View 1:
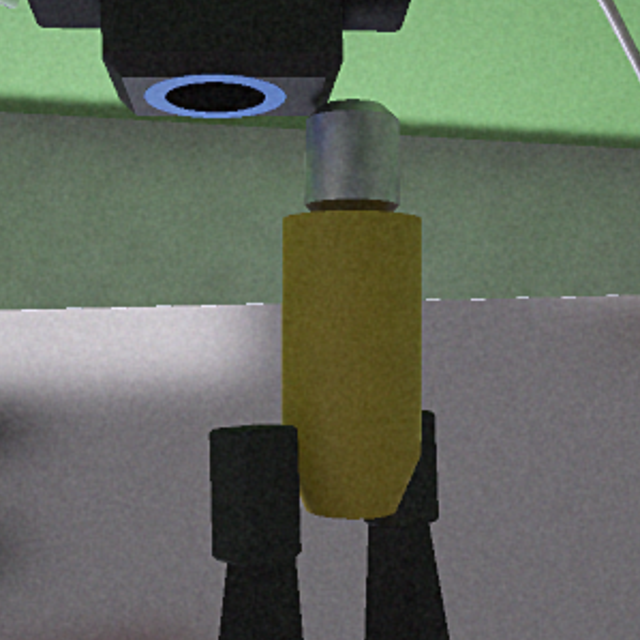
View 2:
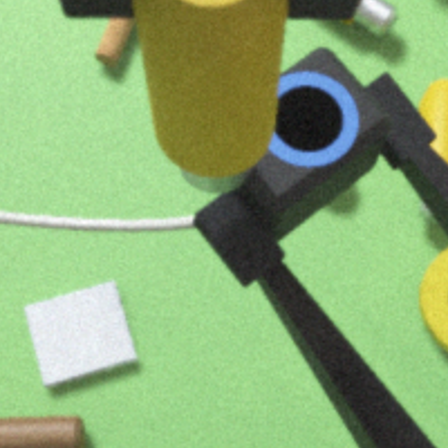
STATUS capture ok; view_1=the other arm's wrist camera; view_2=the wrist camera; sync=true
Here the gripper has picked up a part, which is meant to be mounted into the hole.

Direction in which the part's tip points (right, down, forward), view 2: [-0.09, 0.30, 0.95]
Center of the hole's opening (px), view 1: (215, 97)

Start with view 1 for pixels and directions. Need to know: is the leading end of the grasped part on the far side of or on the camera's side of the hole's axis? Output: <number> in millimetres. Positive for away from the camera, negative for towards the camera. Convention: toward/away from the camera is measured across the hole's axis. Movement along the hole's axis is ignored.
4
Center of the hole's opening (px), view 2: (307, 118)

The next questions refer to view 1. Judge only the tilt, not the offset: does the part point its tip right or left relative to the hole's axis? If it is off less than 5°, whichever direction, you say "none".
none
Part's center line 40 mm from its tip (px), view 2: (211, 16)
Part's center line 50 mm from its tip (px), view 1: (350, 508)
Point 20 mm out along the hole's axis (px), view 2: (320, 57)
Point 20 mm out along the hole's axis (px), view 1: (220, 264)
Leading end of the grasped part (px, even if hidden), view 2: (215, 164)
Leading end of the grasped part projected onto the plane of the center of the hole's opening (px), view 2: (215, 165)
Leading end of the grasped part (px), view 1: (352, 107)

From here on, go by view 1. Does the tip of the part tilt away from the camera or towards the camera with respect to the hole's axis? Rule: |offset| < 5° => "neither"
neither

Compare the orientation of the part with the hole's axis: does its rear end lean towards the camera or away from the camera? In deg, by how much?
Away, 2°
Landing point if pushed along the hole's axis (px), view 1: (352, 104)
